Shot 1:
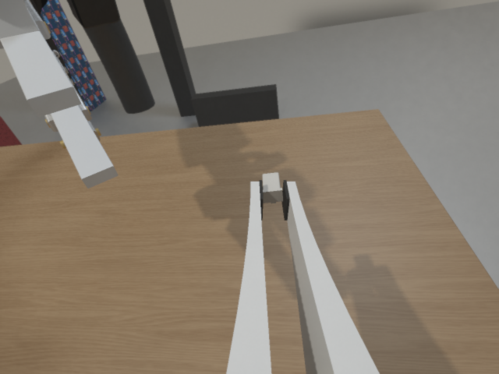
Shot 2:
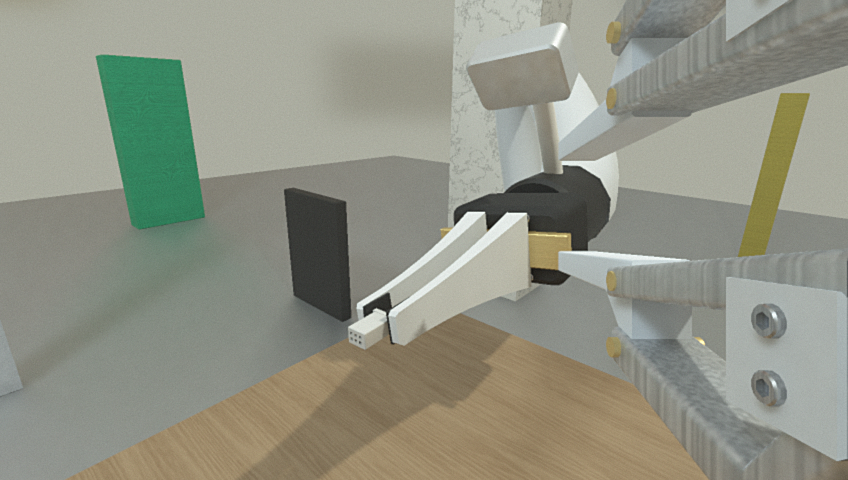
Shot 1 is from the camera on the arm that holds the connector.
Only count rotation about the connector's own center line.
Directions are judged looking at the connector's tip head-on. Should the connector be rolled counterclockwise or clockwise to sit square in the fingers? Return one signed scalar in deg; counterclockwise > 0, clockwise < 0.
+8.5
